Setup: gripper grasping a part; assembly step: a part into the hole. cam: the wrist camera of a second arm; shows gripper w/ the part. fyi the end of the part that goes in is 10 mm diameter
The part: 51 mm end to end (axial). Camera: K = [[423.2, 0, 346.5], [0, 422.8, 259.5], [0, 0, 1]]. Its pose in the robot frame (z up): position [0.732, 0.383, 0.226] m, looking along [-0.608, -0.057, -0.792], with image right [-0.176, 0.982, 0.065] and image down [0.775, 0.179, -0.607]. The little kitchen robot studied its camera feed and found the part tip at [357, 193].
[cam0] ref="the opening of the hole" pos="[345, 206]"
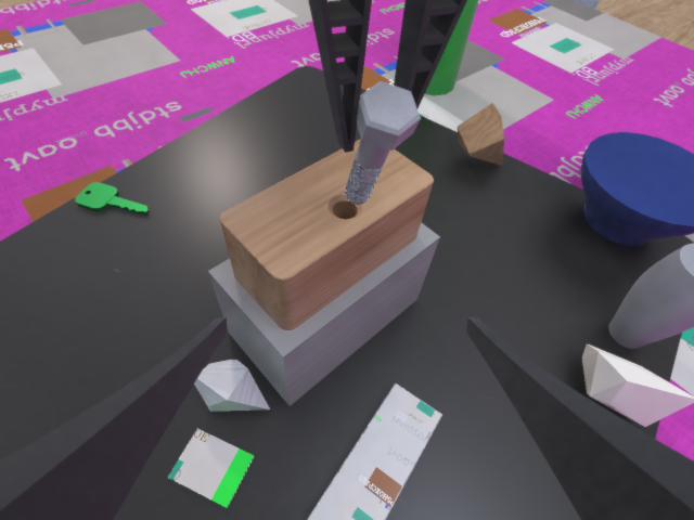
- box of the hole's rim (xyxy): [332, 197, 357, 216]
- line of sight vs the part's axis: 29 degrees
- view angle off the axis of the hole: 45 degrees
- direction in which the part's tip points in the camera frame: [-0.15, 0.32, 0.94]
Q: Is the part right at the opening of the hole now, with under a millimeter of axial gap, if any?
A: no
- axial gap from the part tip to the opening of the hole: 13.0 mm
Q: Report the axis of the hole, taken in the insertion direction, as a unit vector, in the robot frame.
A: [0.00, 0.00, -1.00]
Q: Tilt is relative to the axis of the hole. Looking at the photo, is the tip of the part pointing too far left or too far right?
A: It's pointing too far left.
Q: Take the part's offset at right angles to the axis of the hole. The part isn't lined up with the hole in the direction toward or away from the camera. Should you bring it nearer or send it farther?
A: Farther
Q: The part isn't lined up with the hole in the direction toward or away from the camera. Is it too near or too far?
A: Too near
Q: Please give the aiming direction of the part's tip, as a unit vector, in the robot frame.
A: [-0.30, -0.15, -0.94]
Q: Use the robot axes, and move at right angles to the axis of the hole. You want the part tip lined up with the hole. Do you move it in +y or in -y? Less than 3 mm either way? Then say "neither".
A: -y
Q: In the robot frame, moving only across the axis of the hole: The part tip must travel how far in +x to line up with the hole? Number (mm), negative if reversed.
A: -4.8
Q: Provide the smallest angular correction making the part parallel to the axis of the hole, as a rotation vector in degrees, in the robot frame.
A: [8, -17, 0]
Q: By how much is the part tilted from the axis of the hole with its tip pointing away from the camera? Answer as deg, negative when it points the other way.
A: 18
